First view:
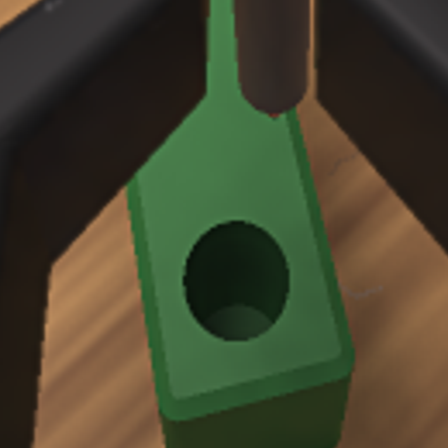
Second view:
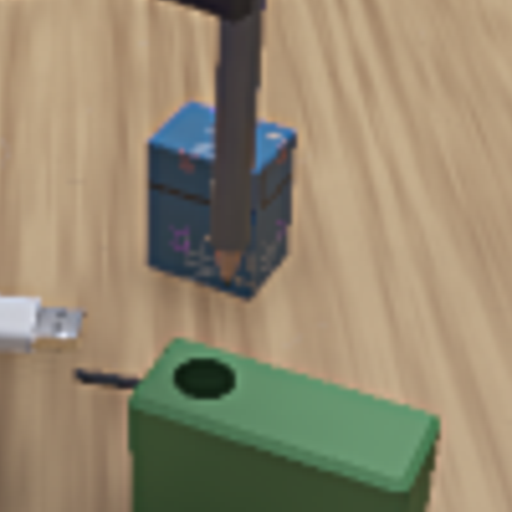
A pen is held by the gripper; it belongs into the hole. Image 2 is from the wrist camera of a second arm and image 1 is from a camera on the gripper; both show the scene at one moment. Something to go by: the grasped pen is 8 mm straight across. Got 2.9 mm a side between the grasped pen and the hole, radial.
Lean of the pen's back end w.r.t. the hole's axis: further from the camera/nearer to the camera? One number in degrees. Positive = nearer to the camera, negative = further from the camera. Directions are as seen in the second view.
-1
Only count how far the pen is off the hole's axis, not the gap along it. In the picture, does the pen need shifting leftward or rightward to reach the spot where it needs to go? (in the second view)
It needs shifting leftward.
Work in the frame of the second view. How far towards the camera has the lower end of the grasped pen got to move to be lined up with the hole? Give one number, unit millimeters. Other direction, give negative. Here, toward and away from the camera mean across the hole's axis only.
-8.6
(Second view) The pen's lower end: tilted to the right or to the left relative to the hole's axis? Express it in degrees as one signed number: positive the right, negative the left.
-1
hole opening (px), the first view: [236, 279]
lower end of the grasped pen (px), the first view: [274, 116]
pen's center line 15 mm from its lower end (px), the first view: [273, 62]
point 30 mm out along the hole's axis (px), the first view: [234, 197]
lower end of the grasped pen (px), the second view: [226, 286]
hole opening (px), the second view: [204, 378]
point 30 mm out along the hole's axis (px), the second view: [207, 268]
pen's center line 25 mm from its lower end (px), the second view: [232, 180]
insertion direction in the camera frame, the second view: [0.04, 0.78, 0.63]
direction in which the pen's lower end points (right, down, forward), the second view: [0.02, 0.79, 0.62]
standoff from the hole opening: 32.2 mm
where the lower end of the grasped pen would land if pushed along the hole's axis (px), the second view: [222, 406]
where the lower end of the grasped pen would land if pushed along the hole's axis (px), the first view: [271, 210]
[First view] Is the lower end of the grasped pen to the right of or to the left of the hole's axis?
right
